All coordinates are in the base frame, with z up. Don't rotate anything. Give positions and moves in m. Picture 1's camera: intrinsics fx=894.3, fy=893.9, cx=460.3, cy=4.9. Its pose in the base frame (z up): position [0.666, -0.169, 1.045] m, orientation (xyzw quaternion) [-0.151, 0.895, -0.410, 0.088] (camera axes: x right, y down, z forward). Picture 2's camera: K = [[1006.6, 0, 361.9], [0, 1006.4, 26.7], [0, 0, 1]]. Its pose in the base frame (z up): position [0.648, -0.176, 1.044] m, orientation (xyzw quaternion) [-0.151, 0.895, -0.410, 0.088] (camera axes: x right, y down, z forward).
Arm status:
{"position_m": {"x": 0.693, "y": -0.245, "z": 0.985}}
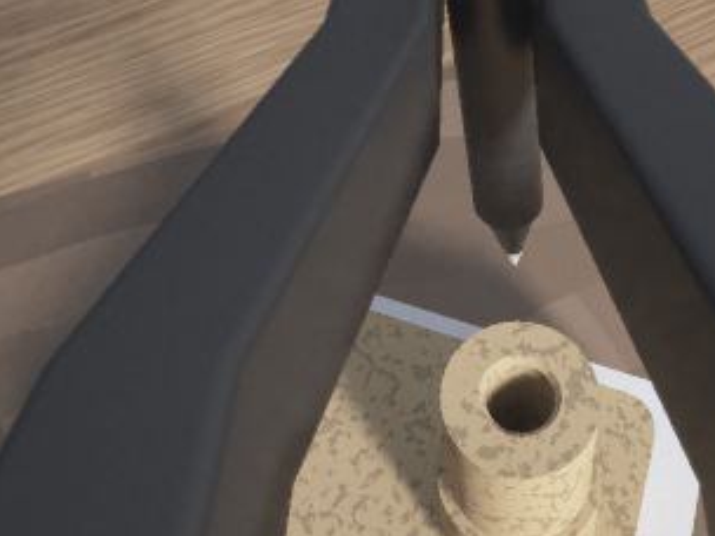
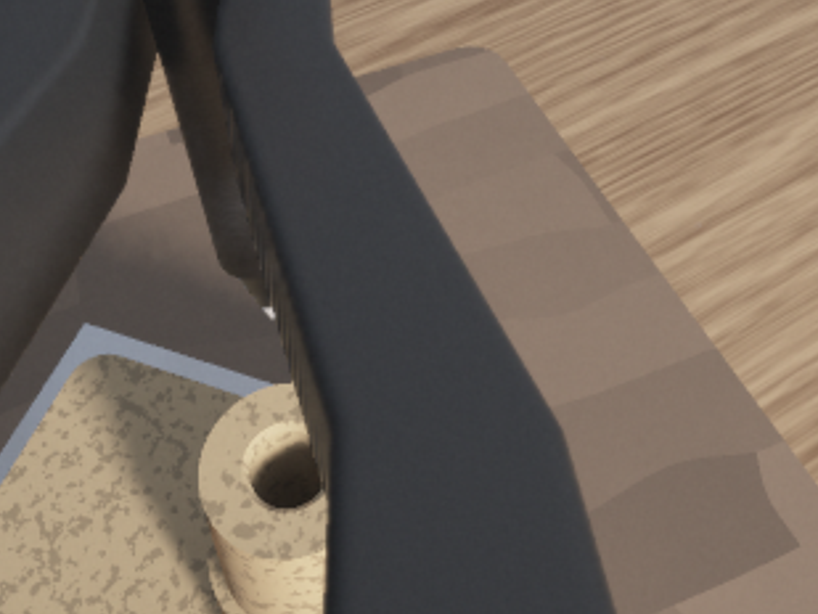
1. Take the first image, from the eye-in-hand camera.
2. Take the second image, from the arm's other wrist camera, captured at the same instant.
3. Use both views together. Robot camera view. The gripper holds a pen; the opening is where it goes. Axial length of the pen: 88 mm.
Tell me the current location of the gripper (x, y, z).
{"x": 0.693, "y": -0.245, "z": 0.985}

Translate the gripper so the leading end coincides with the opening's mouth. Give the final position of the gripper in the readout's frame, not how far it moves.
{"x": 0.690, "y": -0.237, "z": 0.962}
